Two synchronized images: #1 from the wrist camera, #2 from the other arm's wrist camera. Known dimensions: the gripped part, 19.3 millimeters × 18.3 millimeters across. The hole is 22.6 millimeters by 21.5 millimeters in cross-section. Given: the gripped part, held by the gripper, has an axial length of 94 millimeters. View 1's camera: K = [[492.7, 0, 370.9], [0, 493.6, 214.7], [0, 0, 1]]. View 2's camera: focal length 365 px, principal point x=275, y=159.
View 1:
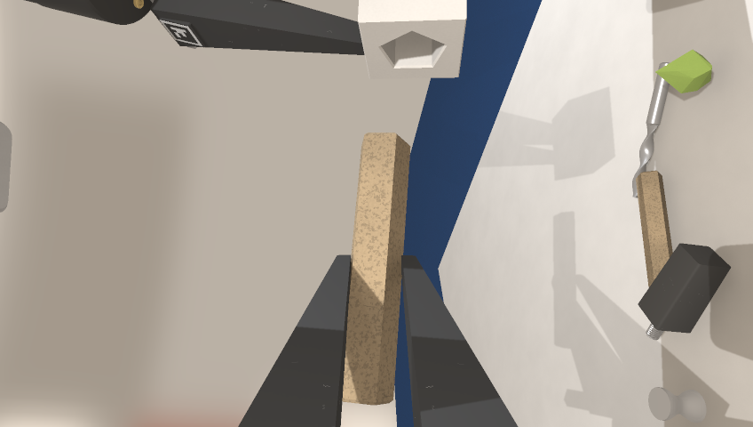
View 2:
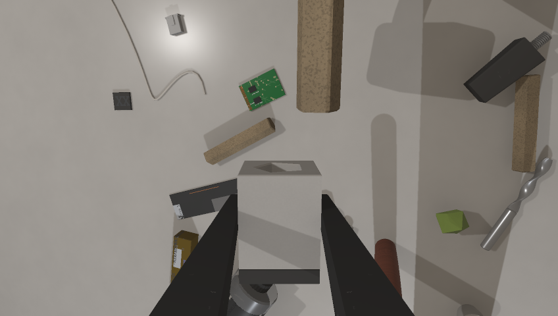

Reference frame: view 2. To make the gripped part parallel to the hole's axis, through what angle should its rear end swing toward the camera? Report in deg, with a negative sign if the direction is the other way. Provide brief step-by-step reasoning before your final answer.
If it were straight, the gripped part would be seen about 87° from end-on
It's seen about 85° from end-on
Its rear end leans 87 - 85 = 2° toward the camera, so its tip points away from the camera
Answer: -2

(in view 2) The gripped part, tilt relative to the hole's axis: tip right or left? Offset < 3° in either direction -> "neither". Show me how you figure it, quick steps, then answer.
Tip at x=317, y=111
30 mm back along its center line: x=319, y=39
If it were straight, that would be at x=318, y=39
The difference has a component of 0.3 px right
At about 2.39 px/mm, that's 0.3 / 2.39 = 0.1 mm
Its rear end leans asin(0.1 / 30) = 0° that way
Answer: neither

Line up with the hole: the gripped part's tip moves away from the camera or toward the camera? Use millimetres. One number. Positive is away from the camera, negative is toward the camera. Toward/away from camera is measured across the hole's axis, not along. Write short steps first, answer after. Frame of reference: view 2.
View 2: tip at x=317, y=111, hole at x=279, y=167
View 1: tip at x=384, y=140, hole at x=412, y=52
Let g be the gap along the axis, d the offset away from view 2's camera, and s the offset to the right in view 2
s ≈ 17.0 mm
In view 2 it looks 24.4 mm out along the axis: 0.98 g + 0.19 d - 0.01 s = 24.4
In view 1 it looks -10.1 mm across the axis (right is positive): 1.0 d - 0.03 s = -10.1
Solving: g = 26.9 mm, d = -9.6 mm
Answer: +9.6

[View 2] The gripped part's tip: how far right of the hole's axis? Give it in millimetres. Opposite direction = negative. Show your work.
Tip at x=317, y=111, hole at x=279, y=167
Gap along the axis ≈ 26.9 mm
Pushed straight in, it lands at x=315, y=171
Its miss has a component of 36.7 px right
Scale that way ≈ 2.16 px/mm
Offset = 36.7 / 2.16 = 17.0 mm
Answer: +17.0
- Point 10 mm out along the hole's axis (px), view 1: x=412, y=77
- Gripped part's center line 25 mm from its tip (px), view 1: x=379, y=203
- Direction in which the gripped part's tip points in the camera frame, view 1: [0.08, -0.97, 0.25]
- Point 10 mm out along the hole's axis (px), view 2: x=279, y=146
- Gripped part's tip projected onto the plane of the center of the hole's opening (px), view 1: x=386, y=76

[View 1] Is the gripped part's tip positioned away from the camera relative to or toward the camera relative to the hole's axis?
Away

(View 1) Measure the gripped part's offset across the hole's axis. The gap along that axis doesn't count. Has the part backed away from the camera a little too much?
Yes
